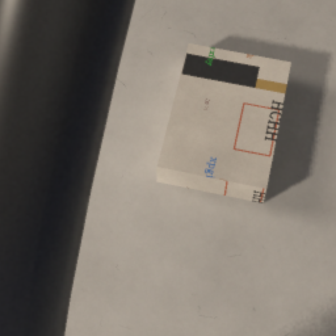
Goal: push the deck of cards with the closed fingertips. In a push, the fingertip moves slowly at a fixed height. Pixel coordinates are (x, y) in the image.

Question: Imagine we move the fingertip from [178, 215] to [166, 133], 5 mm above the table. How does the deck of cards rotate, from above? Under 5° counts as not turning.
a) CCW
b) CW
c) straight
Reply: b
